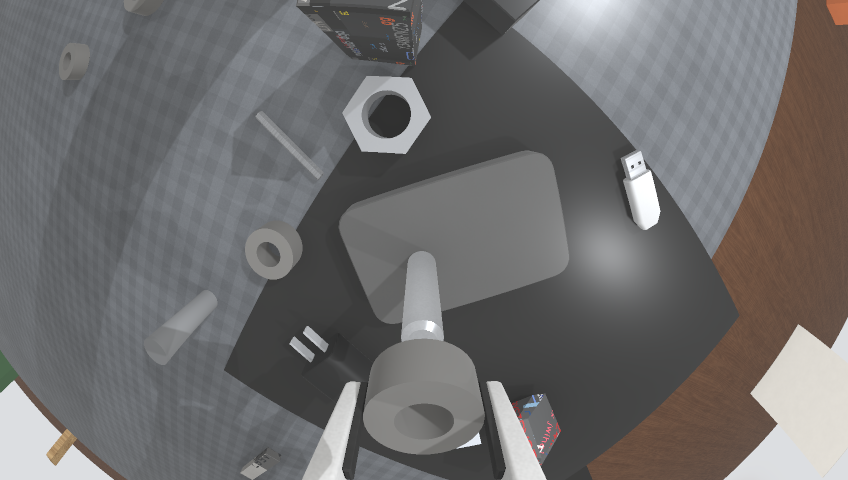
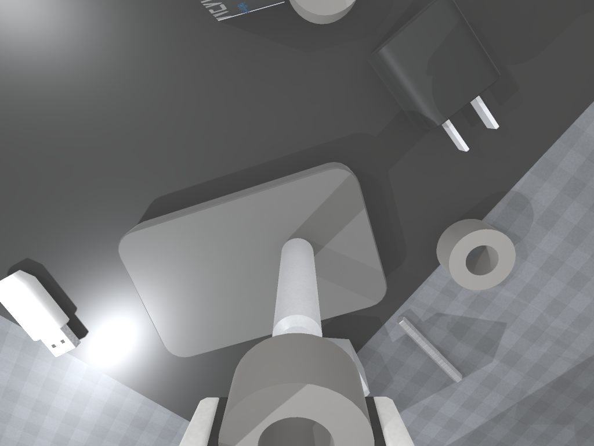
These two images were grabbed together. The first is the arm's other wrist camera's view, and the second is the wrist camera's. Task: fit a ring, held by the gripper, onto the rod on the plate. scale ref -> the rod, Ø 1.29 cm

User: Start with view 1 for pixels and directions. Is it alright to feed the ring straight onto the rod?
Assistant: Yes. It's lined up and straight, so push it straight on.

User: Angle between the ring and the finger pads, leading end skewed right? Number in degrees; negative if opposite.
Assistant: -1
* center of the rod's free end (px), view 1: (422, 341)
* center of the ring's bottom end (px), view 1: (423, 379)
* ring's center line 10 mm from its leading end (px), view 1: (423, 408)
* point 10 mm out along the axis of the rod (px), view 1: (422, 363)
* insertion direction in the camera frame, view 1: [-0.01, -0.32, 0.95]
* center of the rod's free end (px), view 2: (297, 341)
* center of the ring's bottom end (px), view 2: (296, 388)
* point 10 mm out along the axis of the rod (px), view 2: (297, 368)
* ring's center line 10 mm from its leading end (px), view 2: (296, 426)
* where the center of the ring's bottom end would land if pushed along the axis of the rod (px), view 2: (297, 341)
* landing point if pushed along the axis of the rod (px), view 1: (422, 342)
